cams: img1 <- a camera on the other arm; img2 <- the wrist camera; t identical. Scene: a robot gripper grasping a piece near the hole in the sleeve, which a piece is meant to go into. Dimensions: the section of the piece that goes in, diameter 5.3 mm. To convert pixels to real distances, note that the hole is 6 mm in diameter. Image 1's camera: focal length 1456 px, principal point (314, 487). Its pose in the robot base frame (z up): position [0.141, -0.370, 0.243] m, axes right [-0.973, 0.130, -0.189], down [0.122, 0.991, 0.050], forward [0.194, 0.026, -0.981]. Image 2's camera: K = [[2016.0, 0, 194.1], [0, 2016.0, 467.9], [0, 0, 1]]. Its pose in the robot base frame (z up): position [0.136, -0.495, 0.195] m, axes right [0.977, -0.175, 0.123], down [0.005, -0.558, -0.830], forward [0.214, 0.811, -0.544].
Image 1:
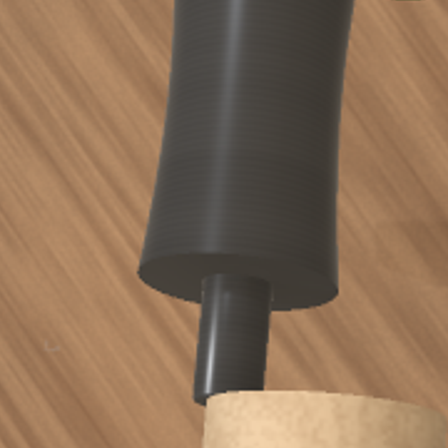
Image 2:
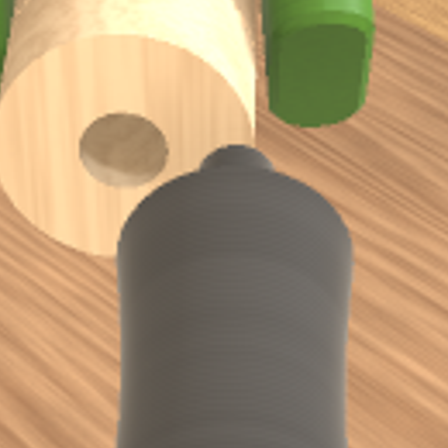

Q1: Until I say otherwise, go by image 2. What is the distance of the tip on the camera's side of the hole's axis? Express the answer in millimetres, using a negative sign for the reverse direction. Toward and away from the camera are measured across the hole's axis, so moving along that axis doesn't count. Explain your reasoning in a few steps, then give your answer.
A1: Image 2: tip at (236, 175), hole at (123, 151)
Image 1: tip at (227, 403), hole at (326, 411)
Let g be the gap along the axis, d the offset away from image 2's camera, and s the offset to the right in image 2
s ≈ 7.6 mm
In image 2 it looks 0.9 mm out along the axis: 0.55 g + 0.84 d - 0.04 s = 0.9
In image 1 it looks 0.0 mm out along the axis: 0.99 g - 0.14 d - 0.02 s = 0.0
Solving: g = 0.3 mm, d = 1.2 mm
Answer: -1.2
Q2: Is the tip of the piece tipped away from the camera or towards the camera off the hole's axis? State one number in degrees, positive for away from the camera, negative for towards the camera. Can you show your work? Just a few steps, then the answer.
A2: Tip at (236, 175)
20 mm back along its center line: (232, 375)
If it were straight, that would be at (233, 362)
The difference has a component of 13.3 px away from the camera
At about 12.98 px/mm, that's 13.3 / 12.98 = 1.0 mm
Its back end leans asin(1.0 / 20) = 3° that way, so its tip points towards the camera
Answer: -3
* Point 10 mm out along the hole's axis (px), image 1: (337, 277)
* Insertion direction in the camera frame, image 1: [-0.08, 0.99, -0.09]
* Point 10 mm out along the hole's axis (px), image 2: (115, 238)
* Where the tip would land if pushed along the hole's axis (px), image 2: (236, 172)
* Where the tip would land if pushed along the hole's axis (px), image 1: (226, 407)
